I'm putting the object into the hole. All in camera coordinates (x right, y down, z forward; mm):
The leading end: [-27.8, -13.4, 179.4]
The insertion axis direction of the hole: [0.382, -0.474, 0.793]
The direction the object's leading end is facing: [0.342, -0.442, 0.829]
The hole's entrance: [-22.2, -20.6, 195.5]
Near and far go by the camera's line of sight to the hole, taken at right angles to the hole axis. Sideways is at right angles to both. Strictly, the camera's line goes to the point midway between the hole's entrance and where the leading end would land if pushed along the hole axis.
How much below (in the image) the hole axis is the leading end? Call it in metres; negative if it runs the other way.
-0.0005

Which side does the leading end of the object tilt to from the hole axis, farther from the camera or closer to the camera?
farther

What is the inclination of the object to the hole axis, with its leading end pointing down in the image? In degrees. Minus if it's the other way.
0

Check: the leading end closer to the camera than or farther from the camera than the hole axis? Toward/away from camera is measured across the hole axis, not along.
closer
